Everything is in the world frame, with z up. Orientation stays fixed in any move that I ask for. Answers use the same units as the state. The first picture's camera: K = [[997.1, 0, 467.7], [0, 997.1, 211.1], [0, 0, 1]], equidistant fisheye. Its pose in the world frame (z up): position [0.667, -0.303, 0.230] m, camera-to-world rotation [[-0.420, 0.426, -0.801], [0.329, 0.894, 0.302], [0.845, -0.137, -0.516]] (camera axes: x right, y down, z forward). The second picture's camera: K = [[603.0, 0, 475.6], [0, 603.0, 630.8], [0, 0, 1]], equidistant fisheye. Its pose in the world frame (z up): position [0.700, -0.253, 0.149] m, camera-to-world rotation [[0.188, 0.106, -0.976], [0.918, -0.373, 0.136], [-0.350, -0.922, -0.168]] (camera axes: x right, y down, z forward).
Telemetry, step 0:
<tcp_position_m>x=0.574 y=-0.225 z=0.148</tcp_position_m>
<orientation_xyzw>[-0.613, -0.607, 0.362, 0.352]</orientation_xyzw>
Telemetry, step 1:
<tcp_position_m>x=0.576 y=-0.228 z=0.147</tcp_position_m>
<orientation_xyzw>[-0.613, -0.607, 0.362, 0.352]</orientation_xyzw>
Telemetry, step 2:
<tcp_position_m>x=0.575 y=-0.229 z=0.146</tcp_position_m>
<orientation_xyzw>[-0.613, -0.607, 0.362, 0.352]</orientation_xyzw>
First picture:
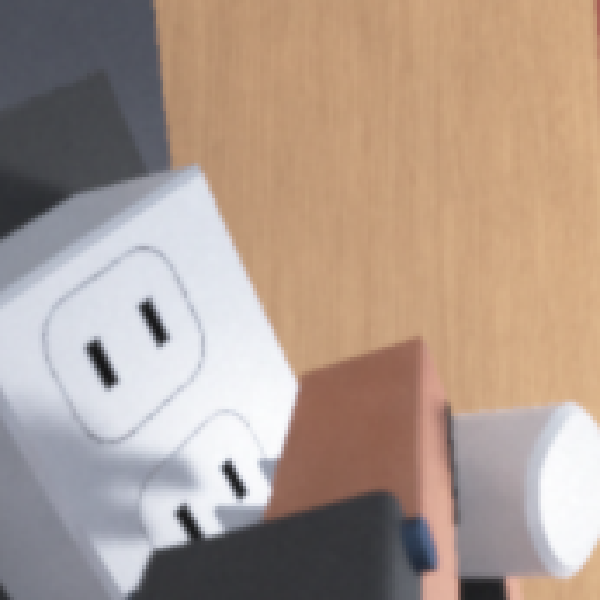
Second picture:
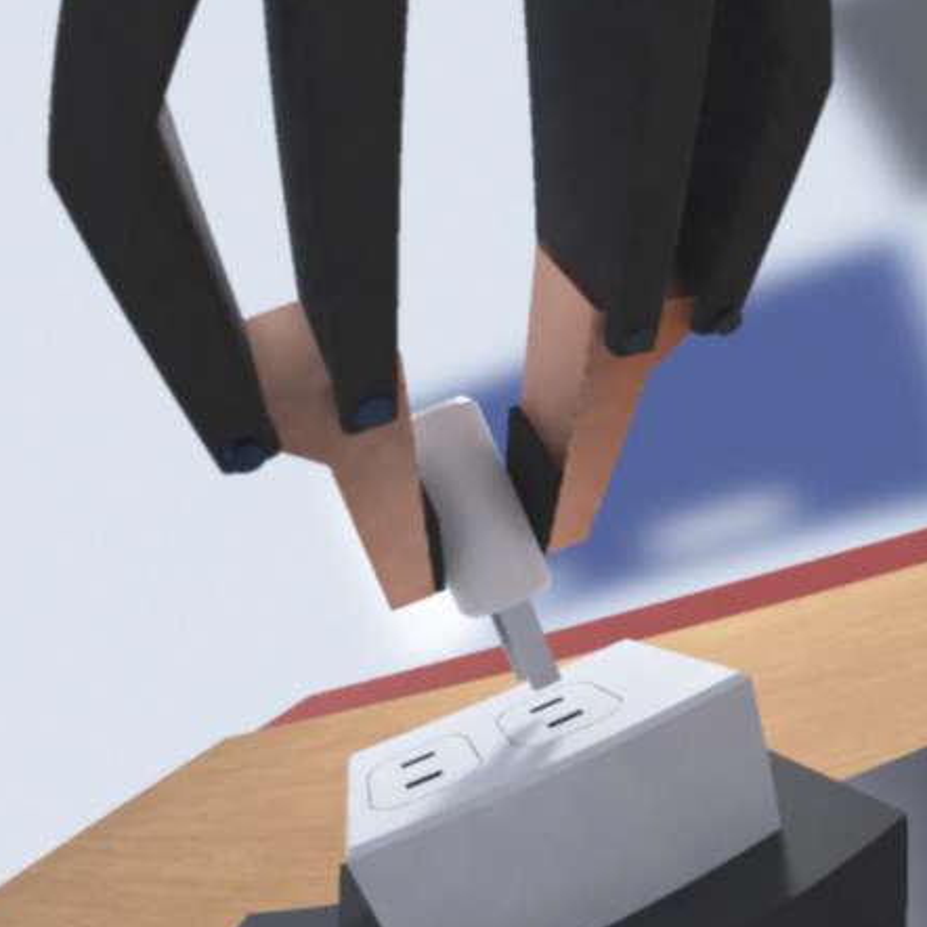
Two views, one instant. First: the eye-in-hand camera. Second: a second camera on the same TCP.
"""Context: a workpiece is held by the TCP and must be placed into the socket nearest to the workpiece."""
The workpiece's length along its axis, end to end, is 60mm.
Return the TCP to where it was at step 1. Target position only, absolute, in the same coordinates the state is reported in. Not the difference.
x=0.576 y=-0.228 z=0.147
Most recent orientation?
[-0.613, -0.607, 0.362, 0.352]
